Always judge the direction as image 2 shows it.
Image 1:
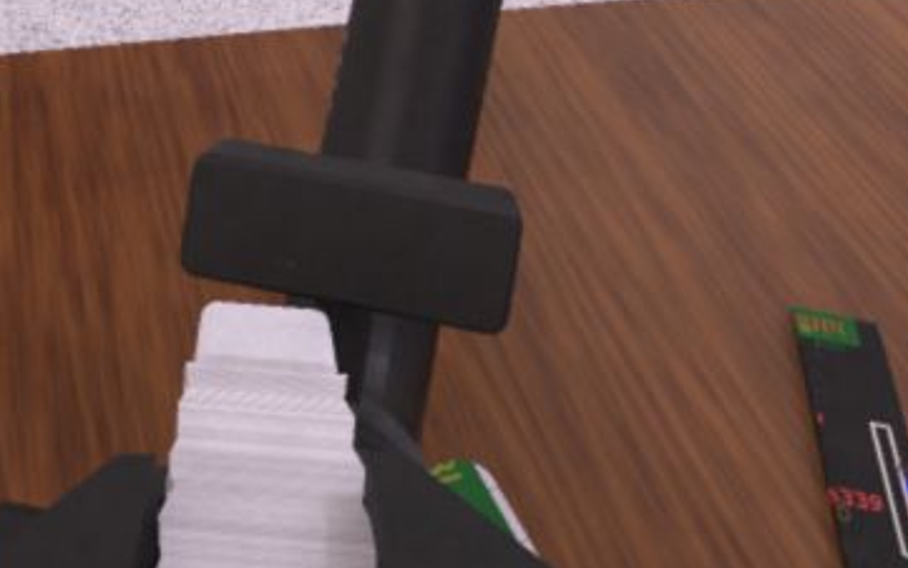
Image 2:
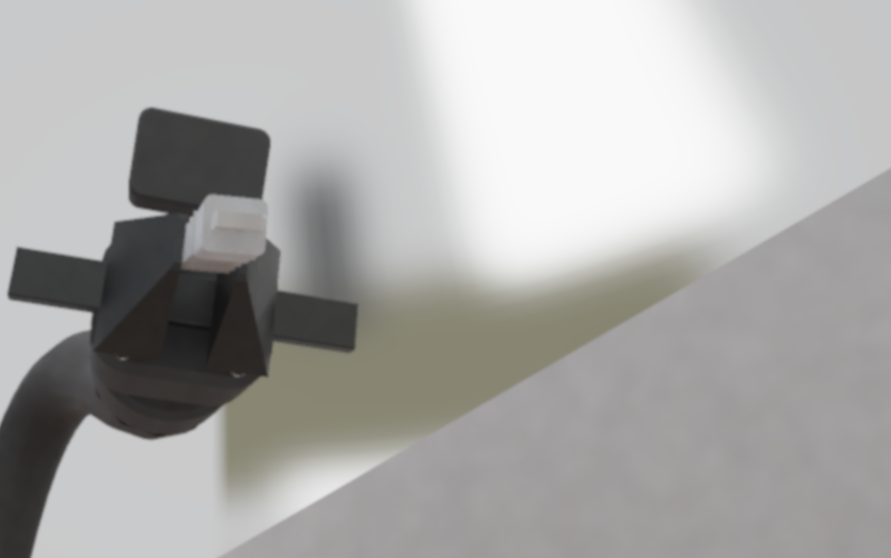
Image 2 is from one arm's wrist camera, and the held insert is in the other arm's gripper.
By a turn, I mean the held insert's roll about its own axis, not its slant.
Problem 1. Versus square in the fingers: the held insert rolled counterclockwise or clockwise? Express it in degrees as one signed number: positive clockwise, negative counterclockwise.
-5
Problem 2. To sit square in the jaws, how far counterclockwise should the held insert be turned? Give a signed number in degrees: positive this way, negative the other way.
-5
